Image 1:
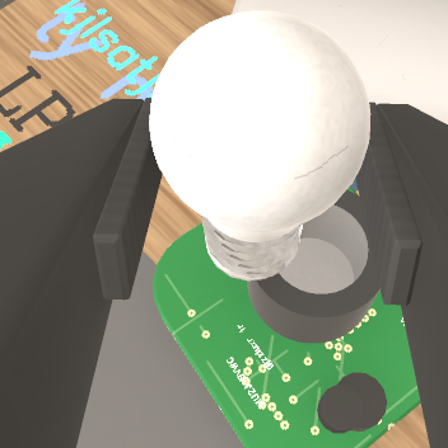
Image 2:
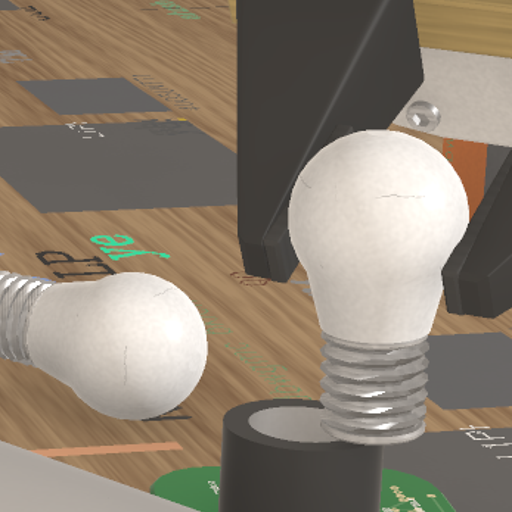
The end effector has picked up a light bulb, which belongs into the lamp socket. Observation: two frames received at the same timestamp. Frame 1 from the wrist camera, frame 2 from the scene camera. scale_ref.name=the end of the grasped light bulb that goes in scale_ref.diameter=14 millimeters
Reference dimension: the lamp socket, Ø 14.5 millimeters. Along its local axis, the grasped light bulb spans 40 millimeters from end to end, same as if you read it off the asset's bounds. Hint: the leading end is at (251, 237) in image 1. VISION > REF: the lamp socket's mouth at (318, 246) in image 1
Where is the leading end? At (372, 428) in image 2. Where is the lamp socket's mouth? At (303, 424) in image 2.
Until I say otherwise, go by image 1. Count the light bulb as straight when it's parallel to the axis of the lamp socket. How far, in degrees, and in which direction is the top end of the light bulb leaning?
2° to the right

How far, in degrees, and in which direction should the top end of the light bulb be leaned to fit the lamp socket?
2° to the left

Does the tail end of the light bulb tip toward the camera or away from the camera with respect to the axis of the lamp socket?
away

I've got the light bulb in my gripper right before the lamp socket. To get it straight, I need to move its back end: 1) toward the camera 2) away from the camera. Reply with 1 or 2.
1
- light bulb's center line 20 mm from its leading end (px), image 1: (256, 166)
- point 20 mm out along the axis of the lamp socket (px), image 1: (334, 181)
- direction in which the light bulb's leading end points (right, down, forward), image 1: [-0.04, 0.51, 0.86]
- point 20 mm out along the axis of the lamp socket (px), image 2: (312, 280)
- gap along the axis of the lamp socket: 1.5 mm
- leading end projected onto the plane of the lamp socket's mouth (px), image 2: (371, 439)
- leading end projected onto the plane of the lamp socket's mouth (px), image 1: (251, 241)
